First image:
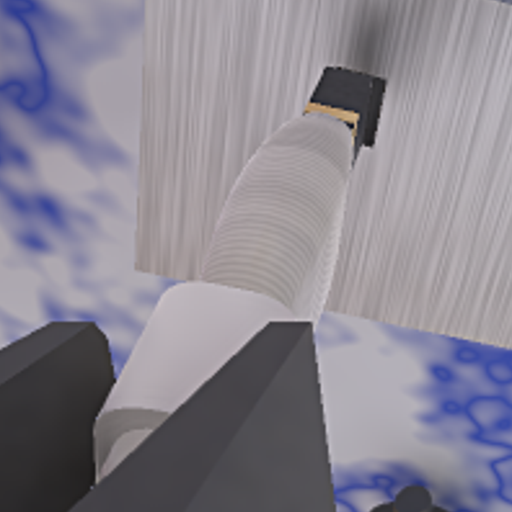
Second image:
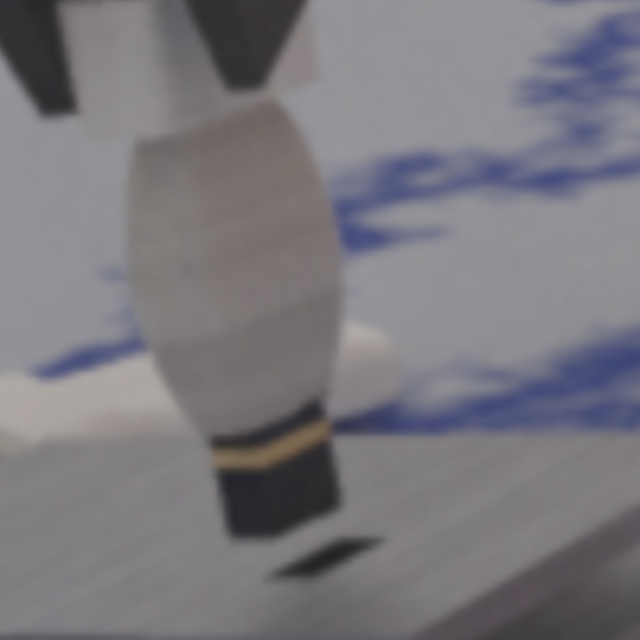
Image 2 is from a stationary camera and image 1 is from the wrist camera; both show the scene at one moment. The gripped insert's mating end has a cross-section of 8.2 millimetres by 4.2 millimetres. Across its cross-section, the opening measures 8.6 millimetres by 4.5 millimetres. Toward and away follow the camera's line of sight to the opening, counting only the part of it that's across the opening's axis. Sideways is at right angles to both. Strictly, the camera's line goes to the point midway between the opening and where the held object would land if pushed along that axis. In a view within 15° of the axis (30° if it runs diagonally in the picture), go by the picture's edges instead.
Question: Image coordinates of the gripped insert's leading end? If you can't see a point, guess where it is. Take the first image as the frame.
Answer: (345, 103)

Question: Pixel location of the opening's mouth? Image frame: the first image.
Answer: (354, 108)

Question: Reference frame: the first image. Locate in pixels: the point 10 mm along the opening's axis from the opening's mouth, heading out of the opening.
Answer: (324, 176)

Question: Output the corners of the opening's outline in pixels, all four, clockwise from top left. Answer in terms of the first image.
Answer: (336, 67), (384, 80), (371, 146), (325, 134)

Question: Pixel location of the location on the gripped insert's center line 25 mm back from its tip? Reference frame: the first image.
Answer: (252, 317)

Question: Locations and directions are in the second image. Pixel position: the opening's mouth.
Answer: (325, 558)

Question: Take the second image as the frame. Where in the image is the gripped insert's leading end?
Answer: (286, 524)

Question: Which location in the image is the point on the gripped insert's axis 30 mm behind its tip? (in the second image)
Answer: (206, 113)

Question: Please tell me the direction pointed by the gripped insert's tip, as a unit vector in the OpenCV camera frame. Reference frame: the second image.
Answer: [0.13, 0.96, 0.26]

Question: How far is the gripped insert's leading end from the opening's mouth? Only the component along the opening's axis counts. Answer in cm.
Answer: 0.38 cm

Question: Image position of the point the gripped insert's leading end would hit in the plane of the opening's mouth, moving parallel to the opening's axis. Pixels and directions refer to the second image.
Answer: (297, 575)

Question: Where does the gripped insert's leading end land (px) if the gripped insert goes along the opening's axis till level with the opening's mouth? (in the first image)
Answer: (356, 79)

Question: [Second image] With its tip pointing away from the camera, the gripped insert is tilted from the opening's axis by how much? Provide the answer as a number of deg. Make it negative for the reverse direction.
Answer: -1

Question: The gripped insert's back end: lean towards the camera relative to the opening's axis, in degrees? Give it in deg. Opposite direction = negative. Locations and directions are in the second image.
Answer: -1

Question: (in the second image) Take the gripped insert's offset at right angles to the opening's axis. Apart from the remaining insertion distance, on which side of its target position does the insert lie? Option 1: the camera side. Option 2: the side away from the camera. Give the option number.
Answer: 1

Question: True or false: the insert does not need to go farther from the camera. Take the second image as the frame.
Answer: False

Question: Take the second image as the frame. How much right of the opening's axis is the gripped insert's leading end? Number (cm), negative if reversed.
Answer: -0.21

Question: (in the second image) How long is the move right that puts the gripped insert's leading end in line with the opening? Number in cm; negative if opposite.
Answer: +0.21

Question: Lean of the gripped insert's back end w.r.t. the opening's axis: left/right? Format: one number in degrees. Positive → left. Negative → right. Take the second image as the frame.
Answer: -1
